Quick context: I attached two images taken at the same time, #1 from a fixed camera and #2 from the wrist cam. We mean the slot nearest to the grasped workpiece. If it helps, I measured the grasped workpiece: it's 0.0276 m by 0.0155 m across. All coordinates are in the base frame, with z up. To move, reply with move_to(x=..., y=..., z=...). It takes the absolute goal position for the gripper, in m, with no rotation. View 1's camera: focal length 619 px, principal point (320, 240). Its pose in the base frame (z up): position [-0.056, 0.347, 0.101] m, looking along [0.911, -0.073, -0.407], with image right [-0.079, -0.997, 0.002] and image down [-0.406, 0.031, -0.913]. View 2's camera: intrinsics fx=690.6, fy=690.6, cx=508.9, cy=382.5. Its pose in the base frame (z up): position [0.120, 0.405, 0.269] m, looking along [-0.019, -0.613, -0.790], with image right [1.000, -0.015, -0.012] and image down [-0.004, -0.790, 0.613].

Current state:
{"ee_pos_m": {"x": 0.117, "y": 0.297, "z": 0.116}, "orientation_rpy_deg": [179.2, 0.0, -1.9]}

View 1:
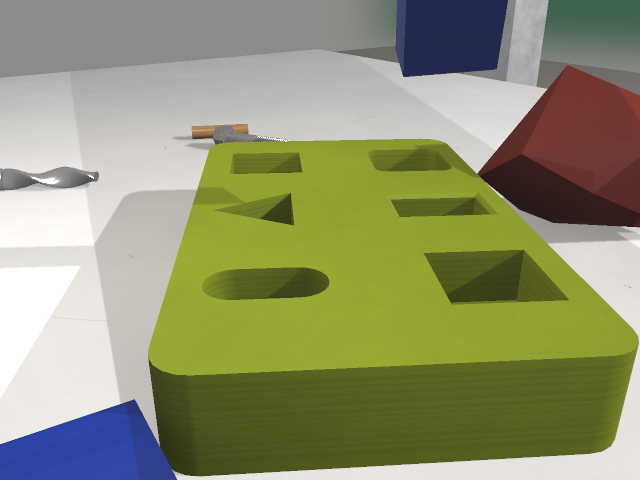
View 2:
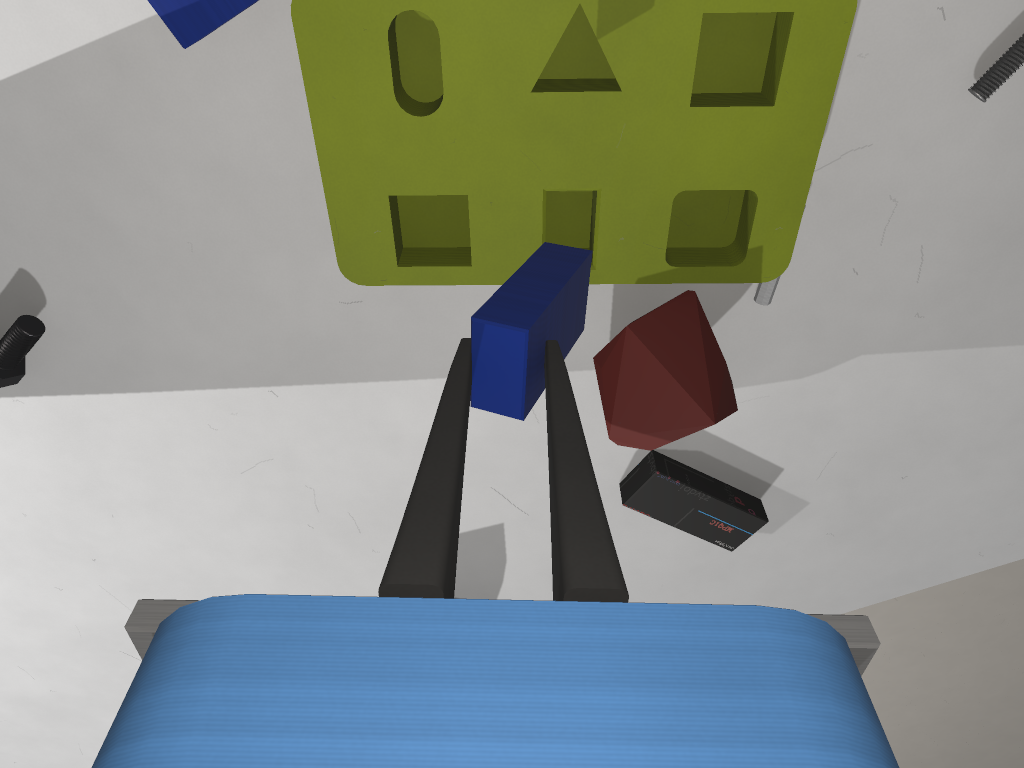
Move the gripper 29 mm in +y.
move_to(x=0.117, y=0.326, z=0.116)
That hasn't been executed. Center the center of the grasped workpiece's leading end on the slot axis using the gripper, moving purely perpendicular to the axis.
move_to(x=0.121, y=0.293, z=0.116)
